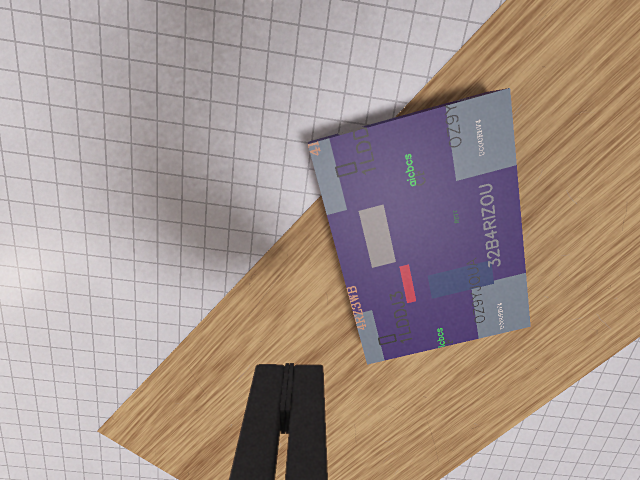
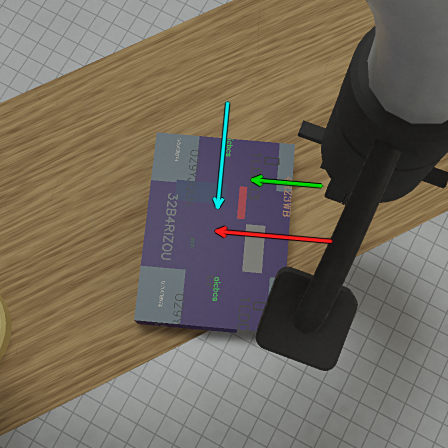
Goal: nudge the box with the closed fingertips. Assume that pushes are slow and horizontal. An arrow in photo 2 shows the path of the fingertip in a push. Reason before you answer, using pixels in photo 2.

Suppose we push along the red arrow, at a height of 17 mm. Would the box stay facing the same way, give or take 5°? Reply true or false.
Center of mass: (217, 233)
Path: (330, 241) to (217, 231)
Looking along the push, its line passes 1 mm right of the center of mass.
That leaves almost no lever to turn it.
Answer: true
